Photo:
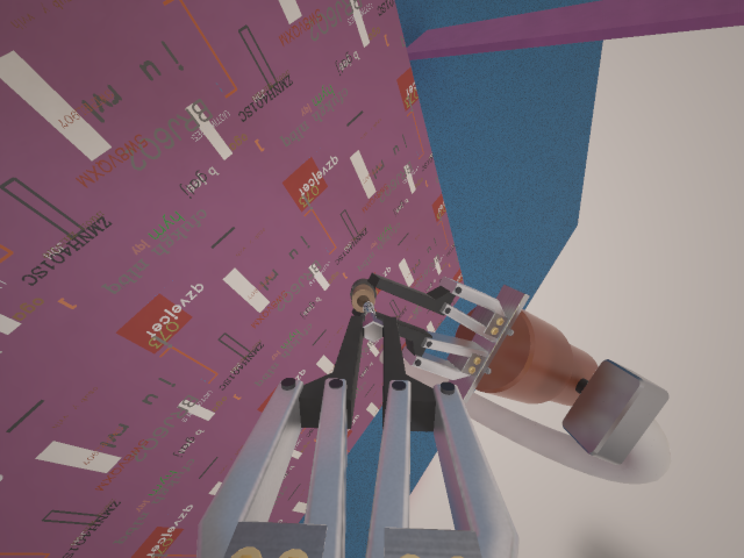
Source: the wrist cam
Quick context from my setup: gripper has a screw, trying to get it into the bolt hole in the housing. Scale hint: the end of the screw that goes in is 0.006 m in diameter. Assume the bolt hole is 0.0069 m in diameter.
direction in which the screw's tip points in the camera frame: [-0.08, -0.30, 0.95]
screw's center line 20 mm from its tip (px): (371, 322)
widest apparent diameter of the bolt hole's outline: 13 px
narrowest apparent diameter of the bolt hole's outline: 12 px
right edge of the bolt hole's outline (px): (369, 301)

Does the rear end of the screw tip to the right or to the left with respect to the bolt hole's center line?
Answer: right

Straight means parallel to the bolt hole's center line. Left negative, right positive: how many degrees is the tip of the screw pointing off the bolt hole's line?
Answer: -3.7°

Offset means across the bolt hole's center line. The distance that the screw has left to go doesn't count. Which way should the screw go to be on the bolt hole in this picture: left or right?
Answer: left

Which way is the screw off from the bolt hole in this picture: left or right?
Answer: right
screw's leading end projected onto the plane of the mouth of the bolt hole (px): (368, 306)
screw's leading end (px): (368, 306)
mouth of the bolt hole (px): (363, 301)

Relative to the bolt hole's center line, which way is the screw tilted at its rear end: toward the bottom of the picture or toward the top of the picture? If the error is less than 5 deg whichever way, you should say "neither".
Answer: down

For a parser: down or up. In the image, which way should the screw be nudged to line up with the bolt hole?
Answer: up

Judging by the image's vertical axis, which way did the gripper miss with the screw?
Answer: Down
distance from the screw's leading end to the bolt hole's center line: 3.9 mm
